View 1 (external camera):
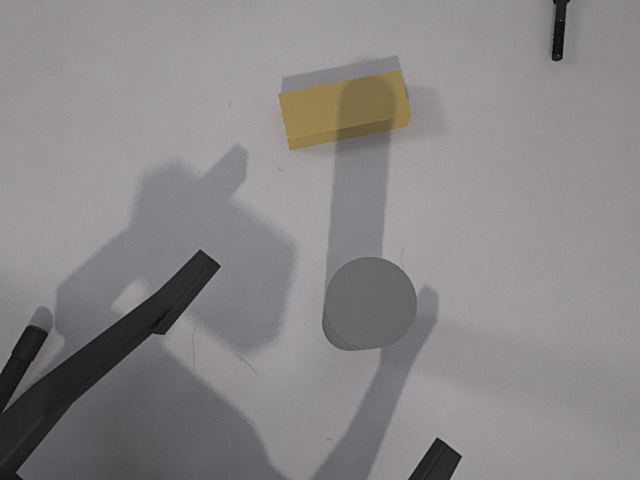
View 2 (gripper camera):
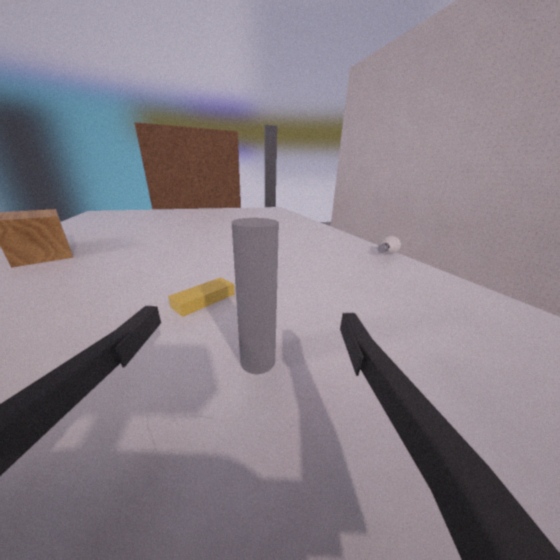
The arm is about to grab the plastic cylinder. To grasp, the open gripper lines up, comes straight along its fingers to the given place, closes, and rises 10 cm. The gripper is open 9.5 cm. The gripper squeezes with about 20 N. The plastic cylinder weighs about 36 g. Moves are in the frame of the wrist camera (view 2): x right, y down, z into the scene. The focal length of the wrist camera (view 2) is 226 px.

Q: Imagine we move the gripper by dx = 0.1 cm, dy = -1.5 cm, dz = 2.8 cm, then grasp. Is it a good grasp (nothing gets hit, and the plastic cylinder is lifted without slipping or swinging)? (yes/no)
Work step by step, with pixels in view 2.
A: Open fingertips: (183, 284) and (330, 289)
Their height above the table: 4.7 cm
Way in: clear.
The fingers overlap it by 2.8 cm from their tips.
Width at the pads: 2.3 cm
Once gripped, the pads press on it head-on.
Weight: about 36 g
Center of mass: (256, 301)
The pads can hold that.
Answer: yes

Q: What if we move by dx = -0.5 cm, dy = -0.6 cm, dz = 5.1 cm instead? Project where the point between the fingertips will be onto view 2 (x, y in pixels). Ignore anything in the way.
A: (252, 298)

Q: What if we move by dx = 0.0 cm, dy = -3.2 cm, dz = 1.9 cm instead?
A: (254, 259)
